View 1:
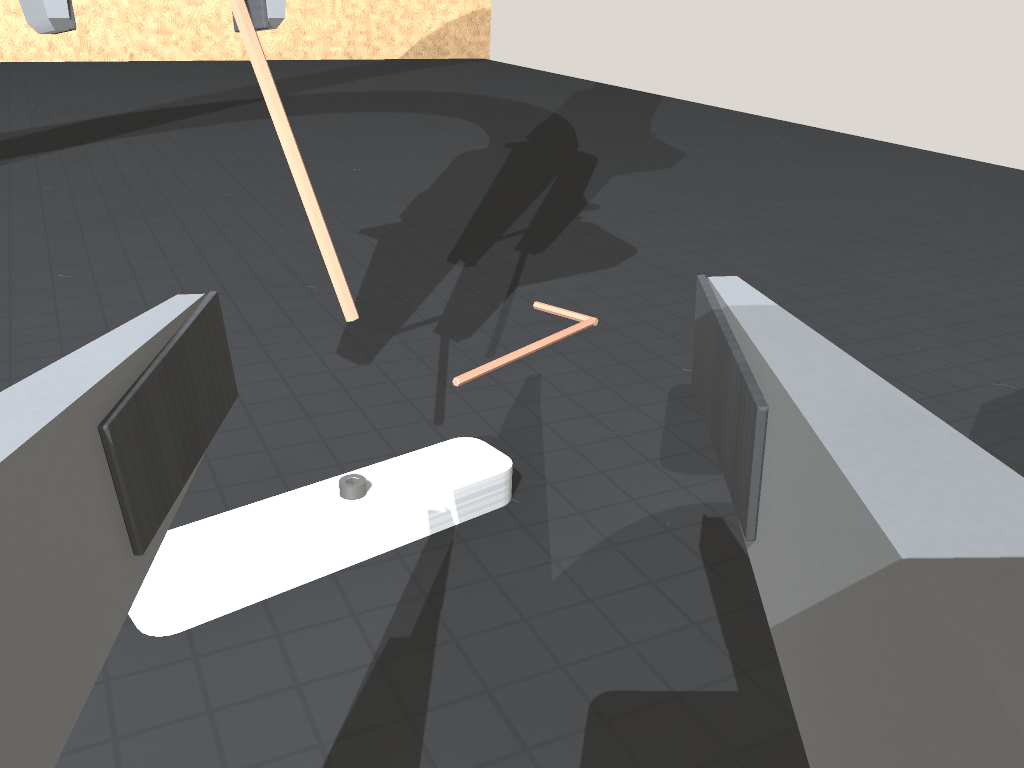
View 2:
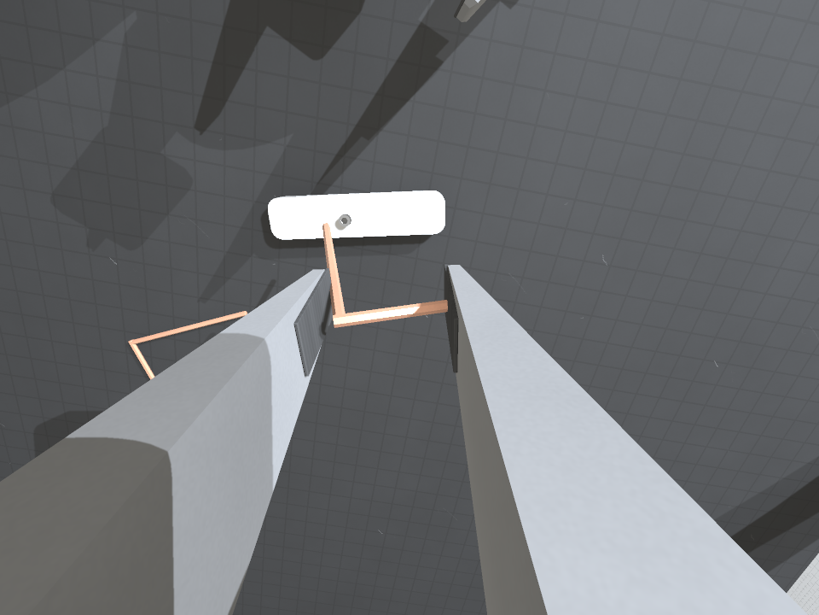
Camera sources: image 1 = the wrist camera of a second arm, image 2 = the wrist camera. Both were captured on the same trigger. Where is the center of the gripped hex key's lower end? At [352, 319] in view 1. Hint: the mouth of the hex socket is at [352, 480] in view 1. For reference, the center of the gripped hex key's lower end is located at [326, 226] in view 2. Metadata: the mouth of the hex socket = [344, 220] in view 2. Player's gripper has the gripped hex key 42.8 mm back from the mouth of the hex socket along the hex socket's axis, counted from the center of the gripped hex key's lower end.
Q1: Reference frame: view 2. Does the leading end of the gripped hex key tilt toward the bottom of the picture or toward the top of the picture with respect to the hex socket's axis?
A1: up
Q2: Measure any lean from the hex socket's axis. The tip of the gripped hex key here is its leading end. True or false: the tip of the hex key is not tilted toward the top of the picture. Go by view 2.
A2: False
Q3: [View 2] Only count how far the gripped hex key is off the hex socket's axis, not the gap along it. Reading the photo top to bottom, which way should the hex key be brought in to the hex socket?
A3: Toward the bottom
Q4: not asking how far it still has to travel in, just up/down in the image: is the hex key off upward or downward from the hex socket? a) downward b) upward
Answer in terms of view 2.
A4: b
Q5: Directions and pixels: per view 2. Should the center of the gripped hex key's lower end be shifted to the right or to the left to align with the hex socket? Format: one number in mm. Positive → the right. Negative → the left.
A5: 0
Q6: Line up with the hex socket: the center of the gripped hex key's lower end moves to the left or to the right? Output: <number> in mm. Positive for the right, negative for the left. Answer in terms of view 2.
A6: 0
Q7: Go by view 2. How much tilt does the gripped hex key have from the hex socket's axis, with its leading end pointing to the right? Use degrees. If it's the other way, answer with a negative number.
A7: -15
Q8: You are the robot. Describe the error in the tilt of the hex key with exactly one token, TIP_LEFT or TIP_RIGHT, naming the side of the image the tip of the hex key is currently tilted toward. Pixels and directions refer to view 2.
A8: TIP_LEFT
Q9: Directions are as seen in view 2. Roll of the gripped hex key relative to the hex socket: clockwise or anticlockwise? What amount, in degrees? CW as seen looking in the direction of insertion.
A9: Hard to tell from this view: probably between 16° clockwise and 13° anticlockwise. I'd look again from closer, or from another side.
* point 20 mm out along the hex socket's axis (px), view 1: [349, 406]
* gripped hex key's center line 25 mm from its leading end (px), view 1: [313, 212]
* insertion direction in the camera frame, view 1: [-0.03, 0.91, 0.40]
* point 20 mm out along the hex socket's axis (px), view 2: [337, 226]
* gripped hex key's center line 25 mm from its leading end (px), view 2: [328, 244]
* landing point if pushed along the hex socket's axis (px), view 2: [343, 213]
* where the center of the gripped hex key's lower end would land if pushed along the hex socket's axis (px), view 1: [359, 486]
